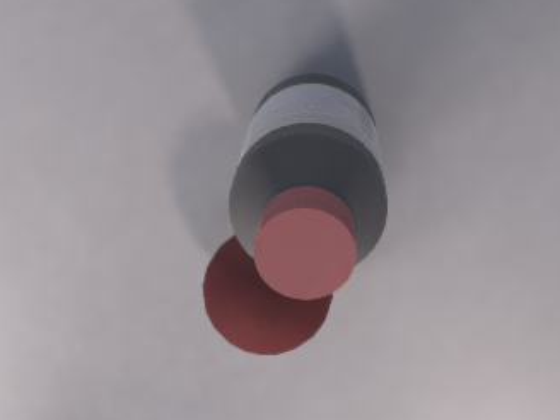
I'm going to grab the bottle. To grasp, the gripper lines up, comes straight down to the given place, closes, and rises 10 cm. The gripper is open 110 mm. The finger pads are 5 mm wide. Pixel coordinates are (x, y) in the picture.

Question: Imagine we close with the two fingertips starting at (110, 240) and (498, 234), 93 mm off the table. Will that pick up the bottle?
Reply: Yes
